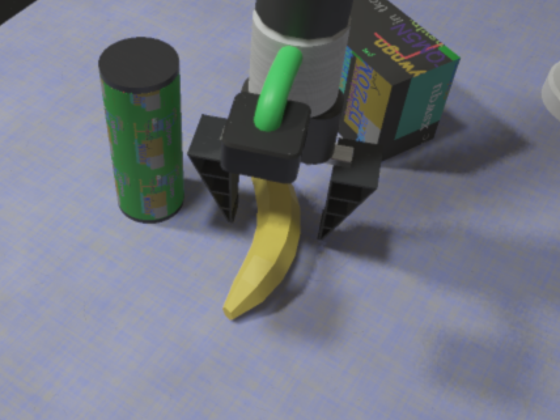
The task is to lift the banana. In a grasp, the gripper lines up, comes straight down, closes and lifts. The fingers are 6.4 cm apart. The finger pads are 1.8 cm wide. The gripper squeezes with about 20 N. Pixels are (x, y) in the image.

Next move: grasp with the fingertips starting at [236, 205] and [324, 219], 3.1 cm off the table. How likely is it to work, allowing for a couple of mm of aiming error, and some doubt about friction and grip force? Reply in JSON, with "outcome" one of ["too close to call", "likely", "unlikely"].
{"outcome": "unlikely"}
